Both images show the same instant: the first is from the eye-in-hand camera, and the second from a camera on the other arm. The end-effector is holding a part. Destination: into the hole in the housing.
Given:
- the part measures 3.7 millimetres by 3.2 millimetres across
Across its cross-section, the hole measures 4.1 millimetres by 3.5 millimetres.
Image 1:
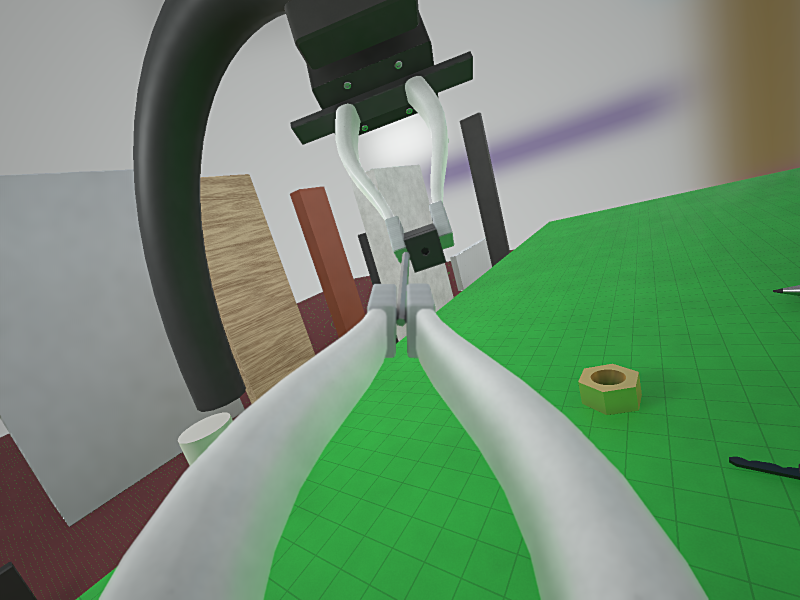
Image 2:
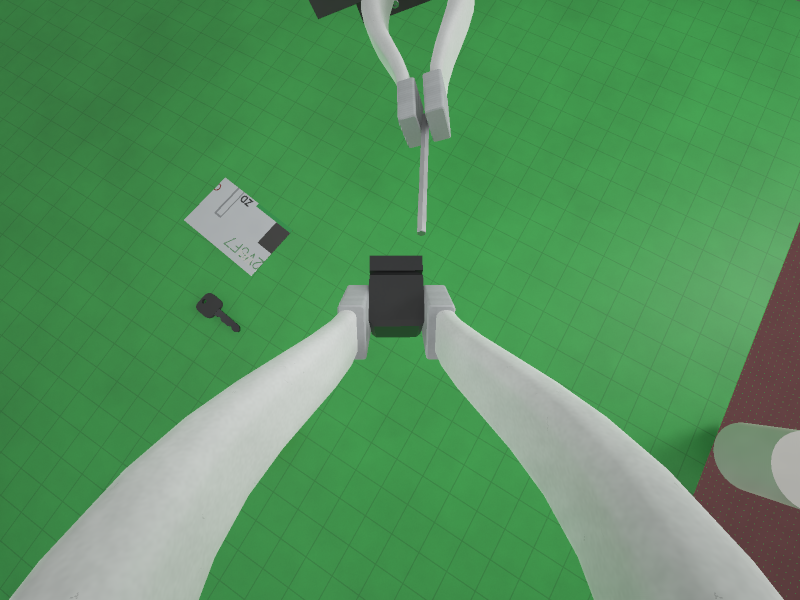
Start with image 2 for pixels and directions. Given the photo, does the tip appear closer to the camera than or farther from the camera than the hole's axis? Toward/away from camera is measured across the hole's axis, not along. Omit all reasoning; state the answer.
Closer
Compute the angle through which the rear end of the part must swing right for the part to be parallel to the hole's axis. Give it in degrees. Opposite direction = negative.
-4
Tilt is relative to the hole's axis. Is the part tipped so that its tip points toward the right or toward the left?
Its tip points toward the left.
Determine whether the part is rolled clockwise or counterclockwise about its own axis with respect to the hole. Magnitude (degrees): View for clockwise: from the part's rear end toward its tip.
Can't tell exactly from this view: probably between 4° clockwise and 30° counterclockwise. A closer look or another angle would help.
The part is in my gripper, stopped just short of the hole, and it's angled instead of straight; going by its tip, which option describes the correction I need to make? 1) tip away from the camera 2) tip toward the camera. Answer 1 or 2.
1
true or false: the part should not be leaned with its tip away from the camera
false
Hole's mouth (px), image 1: (425, 251)
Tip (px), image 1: (406, 255)
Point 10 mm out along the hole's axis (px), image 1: (426, 255)
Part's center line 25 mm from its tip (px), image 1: (404, 275)
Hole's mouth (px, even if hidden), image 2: (395, 267)
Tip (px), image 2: (421, 233)
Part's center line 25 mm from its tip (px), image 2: (423, 181)
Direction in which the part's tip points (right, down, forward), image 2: [-0.06, 0.90, -0.43]
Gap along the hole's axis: 11.4 mm
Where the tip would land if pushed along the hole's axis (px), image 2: (422, 262)
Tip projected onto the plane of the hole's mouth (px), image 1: (406, 250)
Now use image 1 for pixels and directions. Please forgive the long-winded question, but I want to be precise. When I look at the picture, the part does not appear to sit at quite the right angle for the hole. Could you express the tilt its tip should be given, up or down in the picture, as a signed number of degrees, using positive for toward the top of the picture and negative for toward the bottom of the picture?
-7°
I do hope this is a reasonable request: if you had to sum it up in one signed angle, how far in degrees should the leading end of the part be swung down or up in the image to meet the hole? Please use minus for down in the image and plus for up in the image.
-7°
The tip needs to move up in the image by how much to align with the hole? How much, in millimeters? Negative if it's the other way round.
-0.8
